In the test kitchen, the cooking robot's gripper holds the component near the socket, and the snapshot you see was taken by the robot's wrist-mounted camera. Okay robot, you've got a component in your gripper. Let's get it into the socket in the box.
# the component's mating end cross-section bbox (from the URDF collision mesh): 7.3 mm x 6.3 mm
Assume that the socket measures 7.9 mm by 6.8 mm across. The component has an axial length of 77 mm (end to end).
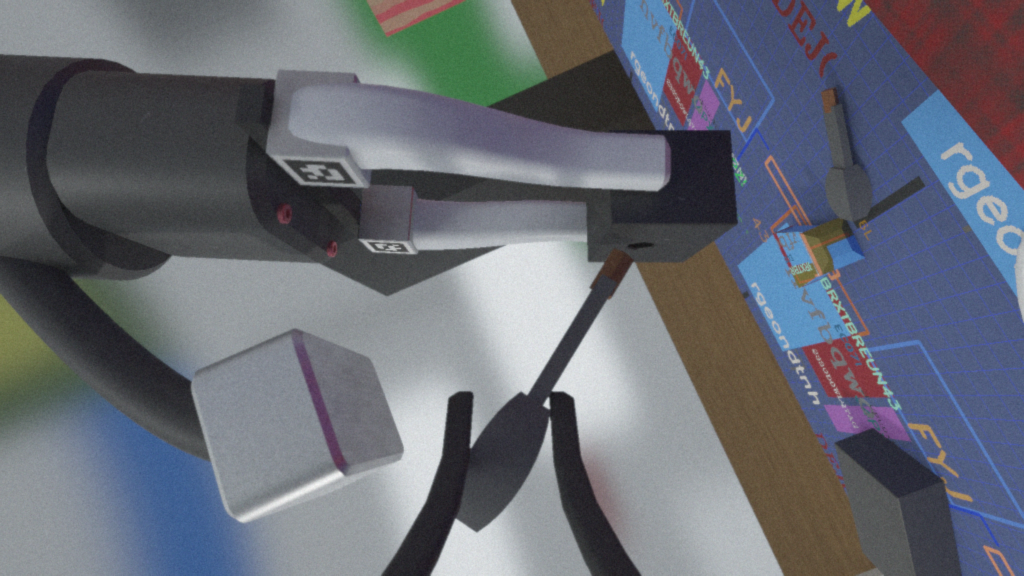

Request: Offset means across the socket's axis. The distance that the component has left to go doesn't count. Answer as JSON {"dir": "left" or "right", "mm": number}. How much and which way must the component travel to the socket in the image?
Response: {"dir": "right", "mm": 5}
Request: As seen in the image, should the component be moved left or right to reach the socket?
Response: Right
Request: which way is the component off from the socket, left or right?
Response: left
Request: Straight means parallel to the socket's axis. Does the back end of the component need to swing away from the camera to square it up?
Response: Yes
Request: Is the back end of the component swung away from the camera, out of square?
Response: No
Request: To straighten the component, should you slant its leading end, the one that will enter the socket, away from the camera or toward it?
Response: toward
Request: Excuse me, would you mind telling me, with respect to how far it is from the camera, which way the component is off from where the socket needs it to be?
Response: Too near the camera
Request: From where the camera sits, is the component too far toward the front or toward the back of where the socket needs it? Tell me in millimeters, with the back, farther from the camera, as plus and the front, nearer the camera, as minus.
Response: -6 mm
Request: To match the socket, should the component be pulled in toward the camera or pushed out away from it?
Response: Pushed out
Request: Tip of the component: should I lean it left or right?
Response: Left.
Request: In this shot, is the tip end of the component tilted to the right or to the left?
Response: It's tilted to the right.
